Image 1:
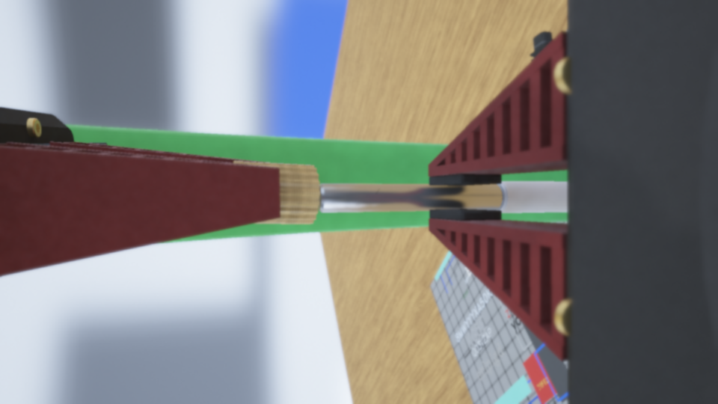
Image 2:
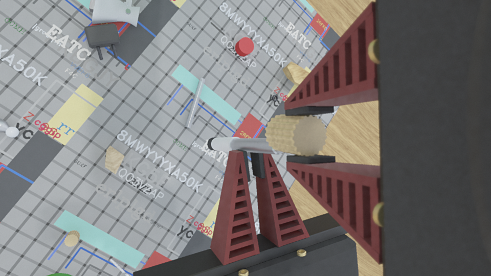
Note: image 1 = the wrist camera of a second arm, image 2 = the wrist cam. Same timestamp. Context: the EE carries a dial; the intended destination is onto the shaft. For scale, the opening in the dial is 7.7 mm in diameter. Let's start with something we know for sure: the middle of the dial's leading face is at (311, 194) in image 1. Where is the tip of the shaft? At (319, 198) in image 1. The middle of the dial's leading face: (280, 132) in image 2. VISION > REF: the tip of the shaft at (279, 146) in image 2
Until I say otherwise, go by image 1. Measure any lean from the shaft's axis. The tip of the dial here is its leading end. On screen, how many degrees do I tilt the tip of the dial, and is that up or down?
2°, up
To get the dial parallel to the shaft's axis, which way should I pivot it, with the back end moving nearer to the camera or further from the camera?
further
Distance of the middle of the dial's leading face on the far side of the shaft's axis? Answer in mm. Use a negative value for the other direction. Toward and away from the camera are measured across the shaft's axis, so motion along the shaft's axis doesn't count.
+6
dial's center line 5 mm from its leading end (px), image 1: (293, 194)
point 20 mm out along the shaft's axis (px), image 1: (238, 198)
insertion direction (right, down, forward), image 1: [0.96, -0.01, 0.28]
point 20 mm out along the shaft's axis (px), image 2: (306, 147)
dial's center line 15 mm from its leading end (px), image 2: (301, 135)
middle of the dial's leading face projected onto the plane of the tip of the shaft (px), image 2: (279, 132)
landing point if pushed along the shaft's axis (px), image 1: (314, 194)
